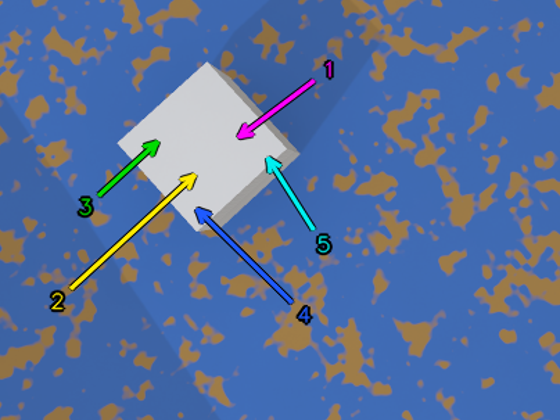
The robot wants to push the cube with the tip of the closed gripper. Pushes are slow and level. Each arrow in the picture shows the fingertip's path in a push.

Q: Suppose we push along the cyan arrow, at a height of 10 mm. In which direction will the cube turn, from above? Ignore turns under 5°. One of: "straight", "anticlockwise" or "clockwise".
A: anticlockwise
